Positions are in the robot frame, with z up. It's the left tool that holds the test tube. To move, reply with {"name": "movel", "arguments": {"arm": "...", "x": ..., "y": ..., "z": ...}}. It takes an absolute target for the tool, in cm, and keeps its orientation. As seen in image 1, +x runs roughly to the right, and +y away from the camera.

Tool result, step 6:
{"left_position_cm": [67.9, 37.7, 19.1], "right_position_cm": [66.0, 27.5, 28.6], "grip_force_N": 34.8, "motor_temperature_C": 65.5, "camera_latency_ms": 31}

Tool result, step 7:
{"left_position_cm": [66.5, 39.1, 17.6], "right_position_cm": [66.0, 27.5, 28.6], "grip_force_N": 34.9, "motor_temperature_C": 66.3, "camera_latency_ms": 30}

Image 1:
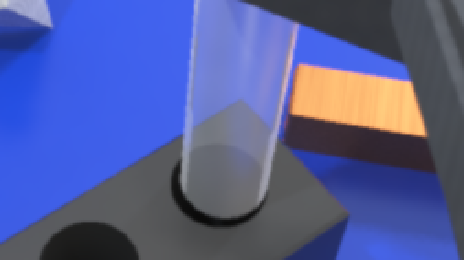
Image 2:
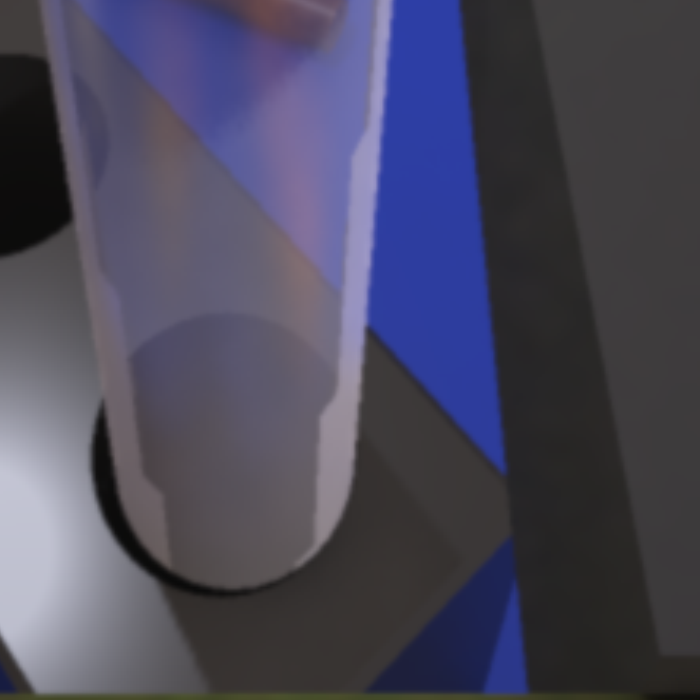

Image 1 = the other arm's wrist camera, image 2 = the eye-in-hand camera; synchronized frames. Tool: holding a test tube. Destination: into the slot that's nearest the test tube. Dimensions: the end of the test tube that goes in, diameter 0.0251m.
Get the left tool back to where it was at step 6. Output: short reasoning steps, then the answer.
Now at [66.5, 39.1, 17.6]
Move by [1.4, -1.4, 1.5]
x: 66.5 + 1.4 = 67.9
y: 39.1 - 1.4 = 37.7
z: 17.6 + 1.5 = 19.1
Answer: {"name": "movel", "arguments": {"arm": "left", "x": 67.9, "y": 37.7, "z": 19.1}}

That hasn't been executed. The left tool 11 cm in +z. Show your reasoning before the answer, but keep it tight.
Now at [66.5, 39.1, 17.6]
Move by [0.0, 0.0, 11.0]
x: 66.5 + 0.0 = 66.5
y: 39.1 + 0.0 = 39.1
z: 17.6 + 11.0 = 28.6
Answer: {"name": "movel", "arguments": {"arm": "left", "x": 66.5, "y": 39.1, "z": 28.6}}

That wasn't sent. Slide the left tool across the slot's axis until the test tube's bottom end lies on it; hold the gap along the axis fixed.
{"name": "movel", "arguments": {"arm": "left", "x": 66.4, "y": 39.0, "z": 17.6}}
